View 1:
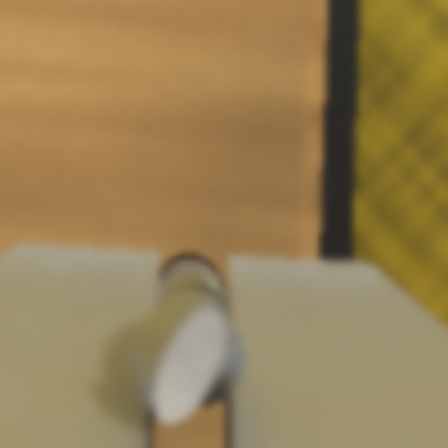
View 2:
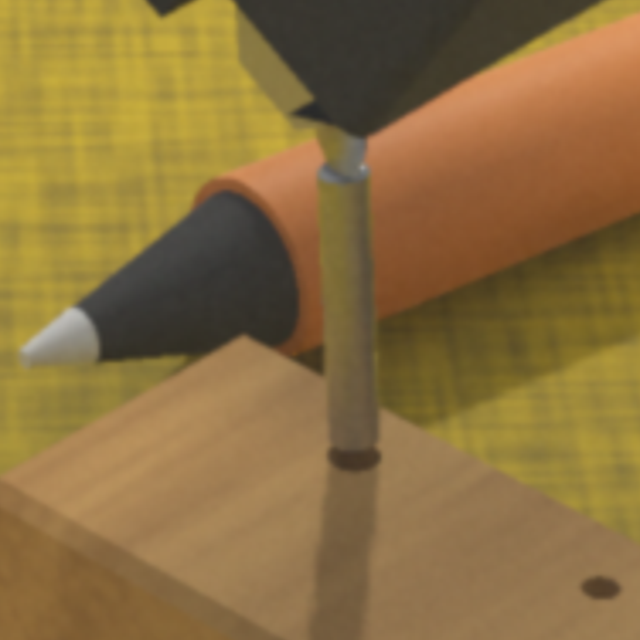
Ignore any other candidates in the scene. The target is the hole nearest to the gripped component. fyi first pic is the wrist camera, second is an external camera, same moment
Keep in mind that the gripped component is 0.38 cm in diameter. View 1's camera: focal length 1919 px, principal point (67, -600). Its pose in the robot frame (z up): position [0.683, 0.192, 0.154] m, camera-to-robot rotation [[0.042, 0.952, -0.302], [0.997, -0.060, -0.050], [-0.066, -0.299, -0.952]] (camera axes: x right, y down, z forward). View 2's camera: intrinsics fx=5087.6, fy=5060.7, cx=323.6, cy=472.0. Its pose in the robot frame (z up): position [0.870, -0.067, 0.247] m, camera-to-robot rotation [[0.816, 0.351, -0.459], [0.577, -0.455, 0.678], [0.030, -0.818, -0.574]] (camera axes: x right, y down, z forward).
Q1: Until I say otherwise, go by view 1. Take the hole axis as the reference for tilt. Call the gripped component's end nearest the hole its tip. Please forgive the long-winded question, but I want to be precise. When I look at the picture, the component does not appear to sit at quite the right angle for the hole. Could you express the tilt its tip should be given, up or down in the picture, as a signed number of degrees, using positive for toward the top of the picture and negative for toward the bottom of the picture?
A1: +5°
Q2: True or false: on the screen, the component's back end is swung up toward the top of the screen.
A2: True
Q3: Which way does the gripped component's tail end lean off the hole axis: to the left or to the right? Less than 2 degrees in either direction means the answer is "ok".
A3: ok
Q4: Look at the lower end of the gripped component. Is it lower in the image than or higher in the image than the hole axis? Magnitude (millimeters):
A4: 0 mm
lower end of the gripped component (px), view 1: (189, 294)
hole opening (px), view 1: (189, 291)
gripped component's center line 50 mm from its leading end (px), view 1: (190, 362)
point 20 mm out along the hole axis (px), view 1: (186, 351)
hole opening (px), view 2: (353, 456)
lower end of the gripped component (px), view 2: (354, 442)
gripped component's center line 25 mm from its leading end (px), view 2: (342, 143)
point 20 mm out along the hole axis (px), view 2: (362, 228)
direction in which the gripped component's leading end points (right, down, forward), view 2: [0.04, 0.85, 0.52]
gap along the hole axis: 1 mm
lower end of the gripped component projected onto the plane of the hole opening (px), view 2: (353, 455)
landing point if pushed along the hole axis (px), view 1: (189, 291)
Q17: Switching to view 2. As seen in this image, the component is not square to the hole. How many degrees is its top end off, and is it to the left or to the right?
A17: 4 degrees, to the left
